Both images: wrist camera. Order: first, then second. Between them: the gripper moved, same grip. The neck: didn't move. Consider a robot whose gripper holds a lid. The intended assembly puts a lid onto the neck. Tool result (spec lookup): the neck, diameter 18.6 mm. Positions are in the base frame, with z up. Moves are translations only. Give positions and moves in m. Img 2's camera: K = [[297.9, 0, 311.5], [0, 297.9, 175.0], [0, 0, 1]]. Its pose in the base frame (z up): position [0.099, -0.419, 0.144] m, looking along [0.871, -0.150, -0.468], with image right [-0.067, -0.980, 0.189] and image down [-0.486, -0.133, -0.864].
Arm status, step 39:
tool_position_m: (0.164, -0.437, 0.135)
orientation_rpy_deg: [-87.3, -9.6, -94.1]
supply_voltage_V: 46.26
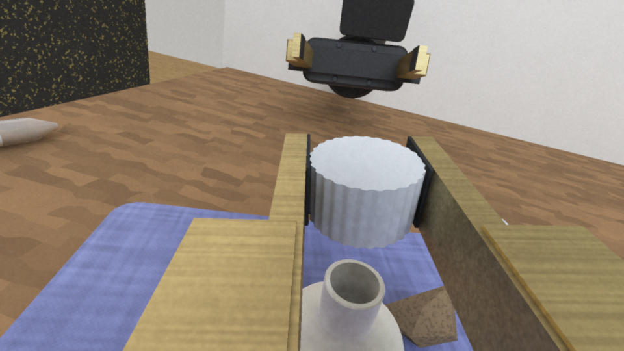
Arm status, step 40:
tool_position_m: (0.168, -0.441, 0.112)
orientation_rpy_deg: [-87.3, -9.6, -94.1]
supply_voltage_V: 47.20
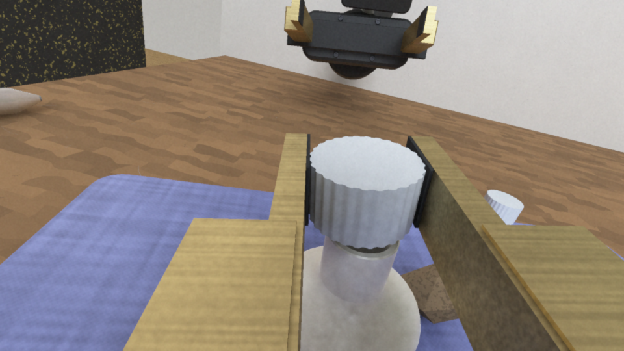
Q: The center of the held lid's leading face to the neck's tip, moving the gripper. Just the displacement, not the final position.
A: (0.000, -0.003, -0.006)

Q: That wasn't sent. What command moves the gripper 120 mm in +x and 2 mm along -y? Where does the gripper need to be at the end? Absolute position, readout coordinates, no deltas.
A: (0.288, -0.443, 0.112)

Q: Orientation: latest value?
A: [-87.3, -9.6, -94.1]

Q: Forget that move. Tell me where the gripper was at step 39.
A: (0.164, -0.437, 0.135)
